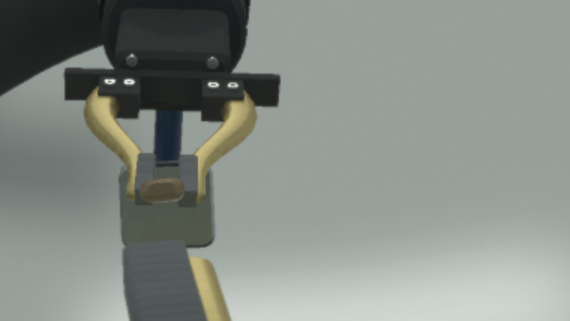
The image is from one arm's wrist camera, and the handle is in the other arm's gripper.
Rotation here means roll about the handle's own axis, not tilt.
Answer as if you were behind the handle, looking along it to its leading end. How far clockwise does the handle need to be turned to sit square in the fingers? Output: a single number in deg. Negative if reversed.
-9

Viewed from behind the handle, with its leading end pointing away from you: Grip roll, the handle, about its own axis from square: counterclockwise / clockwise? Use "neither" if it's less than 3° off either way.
Clockwise
